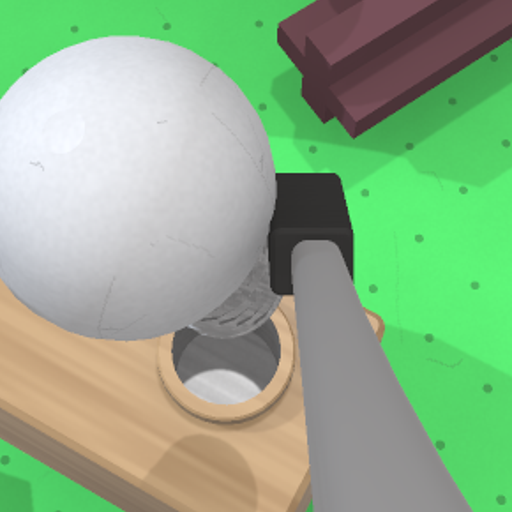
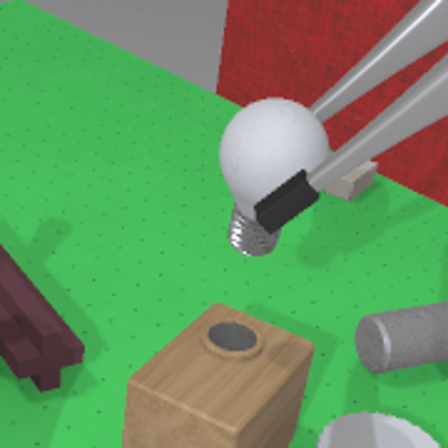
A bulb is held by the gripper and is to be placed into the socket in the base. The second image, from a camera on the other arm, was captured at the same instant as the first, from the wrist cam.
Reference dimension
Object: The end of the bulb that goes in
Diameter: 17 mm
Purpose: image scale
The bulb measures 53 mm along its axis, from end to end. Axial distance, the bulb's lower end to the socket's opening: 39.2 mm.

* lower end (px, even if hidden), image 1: (229, 278)
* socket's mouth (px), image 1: (226, 349)
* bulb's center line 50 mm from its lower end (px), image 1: (76, 143)
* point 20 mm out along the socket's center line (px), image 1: (224, 312)
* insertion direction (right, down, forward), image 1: [0.00, 0.48, 0.88]
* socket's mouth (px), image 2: (232, 336)
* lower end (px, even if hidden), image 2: (252, 238)
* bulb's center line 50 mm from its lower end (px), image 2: (283, 121)
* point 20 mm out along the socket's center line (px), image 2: (240, 288)
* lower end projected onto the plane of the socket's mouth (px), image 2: (235, 335)
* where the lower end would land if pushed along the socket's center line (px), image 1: (231, 355)

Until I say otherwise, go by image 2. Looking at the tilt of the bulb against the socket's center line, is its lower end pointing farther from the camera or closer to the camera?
farther

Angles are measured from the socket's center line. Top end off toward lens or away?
toward

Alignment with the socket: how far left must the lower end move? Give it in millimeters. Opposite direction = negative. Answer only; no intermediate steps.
1

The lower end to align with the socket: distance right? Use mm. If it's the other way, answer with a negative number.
-1

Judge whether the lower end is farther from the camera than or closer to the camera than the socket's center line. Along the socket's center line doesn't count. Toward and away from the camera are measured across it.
farther

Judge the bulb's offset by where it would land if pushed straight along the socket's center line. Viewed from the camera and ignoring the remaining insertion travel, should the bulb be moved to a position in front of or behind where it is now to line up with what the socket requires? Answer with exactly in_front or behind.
in_front
